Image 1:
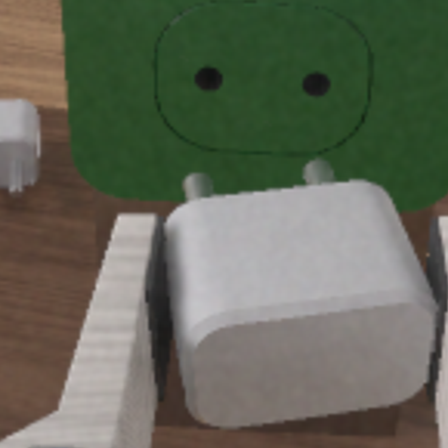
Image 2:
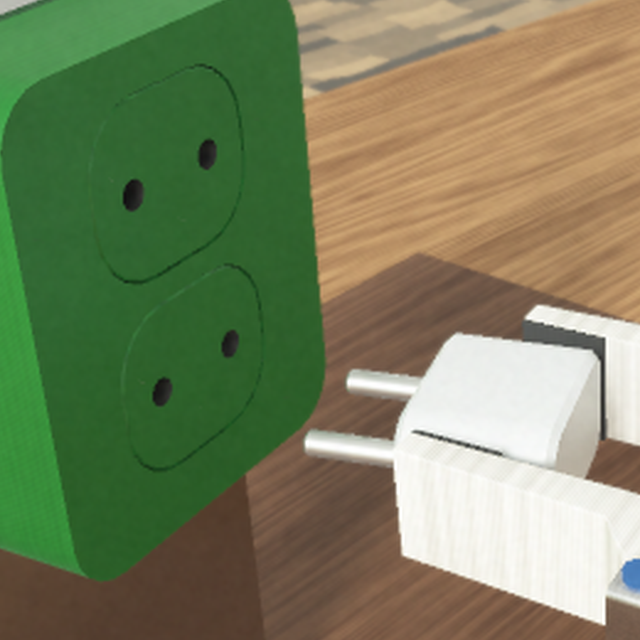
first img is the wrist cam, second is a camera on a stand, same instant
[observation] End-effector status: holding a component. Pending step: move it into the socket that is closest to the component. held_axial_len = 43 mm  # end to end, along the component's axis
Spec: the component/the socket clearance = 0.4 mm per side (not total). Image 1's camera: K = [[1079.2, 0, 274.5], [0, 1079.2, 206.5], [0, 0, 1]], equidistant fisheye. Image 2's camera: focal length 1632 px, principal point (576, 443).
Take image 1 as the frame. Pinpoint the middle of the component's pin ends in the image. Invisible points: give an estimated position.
(257, 175)
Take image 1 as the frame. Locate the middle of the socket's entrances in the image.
(262, 81)
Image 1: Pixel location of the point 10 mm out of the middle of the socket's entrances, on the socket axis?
(260, 111)
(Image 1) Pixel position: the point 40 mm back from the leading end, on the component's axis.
(310, 352)
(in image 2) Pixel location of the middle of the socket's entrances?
(197, 367)
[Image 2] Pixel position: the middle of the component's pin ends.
(329, 410)
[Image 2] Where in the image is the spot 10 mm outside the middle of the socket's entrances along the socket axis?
(245, 380)
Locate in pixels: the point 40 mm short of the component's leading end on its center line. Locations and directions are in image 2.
(561, 442)
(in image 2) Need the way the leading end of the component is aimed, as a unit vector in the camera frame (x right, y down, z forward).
[-0.97, -0.13, 0.21]
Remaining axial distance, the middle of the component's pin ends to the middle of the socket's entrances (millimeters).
26.6 mm
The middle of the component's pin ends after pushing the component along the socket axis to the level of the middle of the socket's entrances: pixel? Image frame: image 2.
(198, 375)
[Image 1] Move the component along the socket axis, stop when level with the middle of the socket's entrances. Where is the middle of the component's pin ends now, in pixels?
(262, 90)
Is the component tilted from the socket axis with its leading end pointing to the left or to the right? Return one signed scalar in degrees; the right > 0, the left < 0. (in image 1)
-12
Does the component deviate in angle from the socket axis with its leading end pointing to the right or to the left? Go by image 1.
Left
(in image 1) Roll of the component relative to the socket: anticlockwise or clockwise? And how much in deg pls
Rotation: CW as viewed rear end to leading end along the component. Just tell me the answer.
Anticlockwise, 3°
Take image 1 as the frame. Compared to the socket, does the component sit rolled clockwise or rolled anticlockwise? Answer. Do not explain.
Anticlockwise
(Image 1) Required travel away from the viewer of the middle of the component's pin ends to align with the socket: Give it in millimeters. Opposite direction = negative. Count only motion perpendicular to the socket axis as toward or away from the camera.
-1.8
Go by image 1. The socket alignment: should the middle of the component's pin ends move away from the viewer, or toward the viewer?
Toward
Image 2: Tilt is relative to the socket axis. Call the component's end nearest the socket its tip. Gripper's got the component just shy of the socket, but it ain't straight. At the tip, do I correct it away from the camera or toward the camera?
Away
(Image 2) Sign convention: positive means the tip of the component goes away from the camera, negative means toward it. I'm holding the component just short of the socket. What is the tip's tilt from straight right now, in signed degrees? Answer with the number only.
-10
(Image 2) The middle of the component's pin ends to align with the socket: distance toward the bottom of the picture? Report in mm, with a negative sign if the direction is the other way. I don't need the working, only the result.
-1.4
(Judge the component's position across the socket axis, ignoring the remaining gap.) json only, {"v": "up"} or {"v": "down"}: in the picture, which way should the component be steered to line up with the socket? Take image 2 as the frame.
{"v": "up"}
